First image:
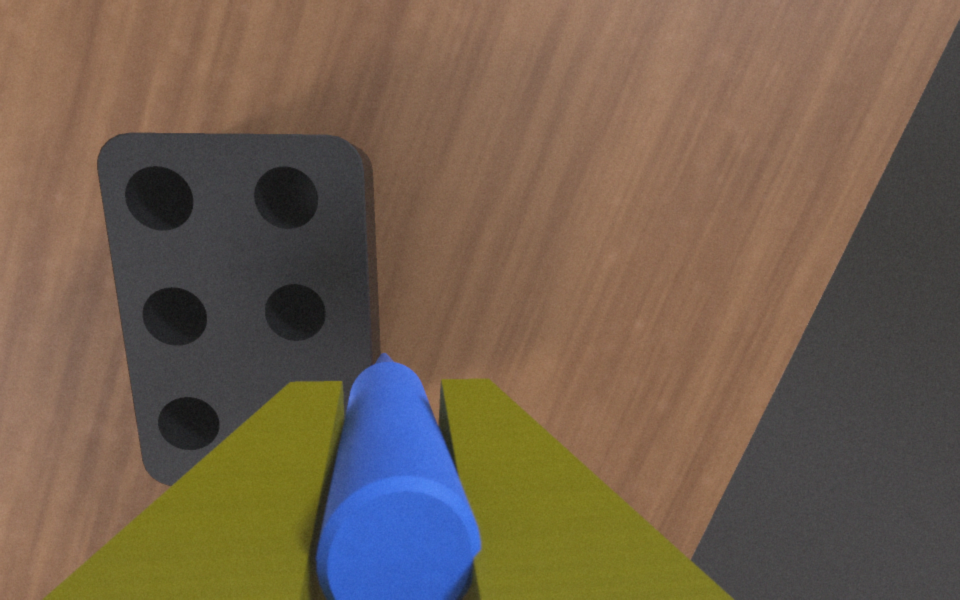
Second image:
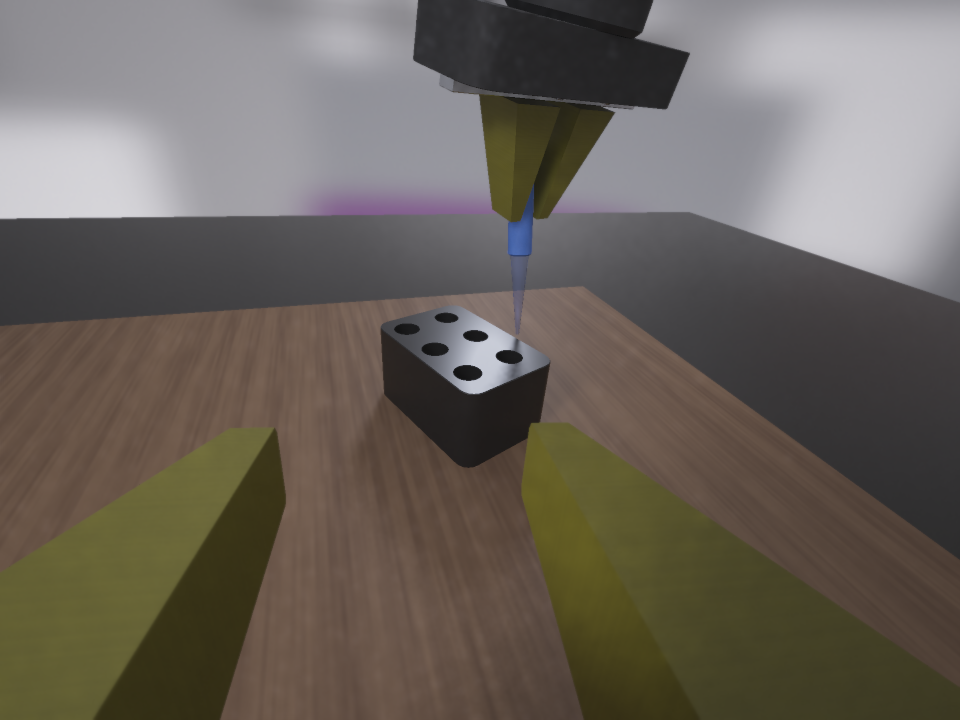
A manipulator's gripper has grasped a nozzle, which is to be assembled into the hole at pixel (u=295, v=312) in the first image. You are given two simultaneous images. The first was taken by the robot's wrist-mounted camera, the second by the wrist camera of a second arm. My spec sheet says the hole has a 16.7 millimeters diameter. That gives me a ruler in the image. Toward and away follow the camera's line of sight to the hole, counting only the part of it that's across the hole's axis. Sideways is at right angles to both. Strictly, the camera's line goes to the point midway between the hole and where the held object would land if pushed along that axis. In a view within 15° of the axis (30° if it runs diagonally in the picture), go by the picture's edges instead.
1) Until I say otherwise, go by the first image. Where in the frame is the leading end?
(384, 356)
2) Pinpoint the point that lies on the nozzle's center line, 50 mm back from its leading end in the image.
(387, 395)
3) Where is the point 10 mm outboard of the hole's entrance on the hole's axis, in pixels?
(288, 322)
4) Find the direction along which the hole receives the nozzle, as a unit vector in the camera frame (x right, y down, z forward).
[-0.14, -0.23, 0.96]
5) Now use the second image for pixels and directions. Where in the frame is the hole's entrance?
(475, 335)
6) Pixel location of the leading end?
(517, 333)
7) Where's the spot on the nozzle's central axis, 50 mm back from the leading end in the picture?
(519, 257)
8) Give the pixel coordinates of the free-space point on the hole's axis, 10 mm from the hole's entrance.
(476, 322)
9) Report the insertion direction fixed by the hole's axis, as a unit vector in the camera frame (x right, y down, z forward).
[-0.07, 0.86, 0.51]
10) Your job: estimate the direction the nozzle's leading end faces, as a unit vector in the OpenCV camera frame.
[0.00, 0.93, 0.37]
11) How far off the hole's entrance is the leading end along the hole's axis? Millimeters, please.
0.8 mm
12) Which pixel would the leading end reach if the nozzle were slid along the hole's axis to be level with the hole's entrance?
(517, 334)
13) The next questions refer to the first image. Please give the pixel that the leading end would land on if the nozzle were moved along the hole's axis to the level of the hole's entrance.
(384, 355)
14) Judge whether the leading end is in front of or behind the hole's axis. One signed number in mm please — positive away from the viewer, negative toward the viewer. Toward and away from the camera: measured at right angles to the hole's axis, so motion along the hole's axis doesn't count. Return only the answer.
3.8
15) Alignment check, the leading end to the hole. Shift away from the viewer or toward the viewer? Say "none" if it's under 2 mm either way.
Toward
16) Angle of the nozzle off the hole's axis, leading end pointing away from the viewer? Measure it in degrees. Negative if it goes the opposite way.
10
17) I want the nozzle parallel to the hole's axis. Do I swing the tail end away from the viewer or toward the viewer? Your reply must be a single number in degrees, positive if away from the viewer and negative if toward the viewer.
10
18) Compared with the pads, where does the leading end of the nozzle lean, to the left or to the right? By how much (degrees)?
Left, 2°
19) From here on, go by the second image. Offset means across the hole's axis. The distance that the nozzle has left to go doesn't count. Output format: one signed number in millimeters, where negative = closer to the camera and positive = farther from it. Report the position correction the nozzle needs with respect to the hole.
-6.9
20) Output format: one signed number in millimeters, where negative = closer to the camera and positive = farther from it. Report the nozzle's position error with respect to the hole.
6.9
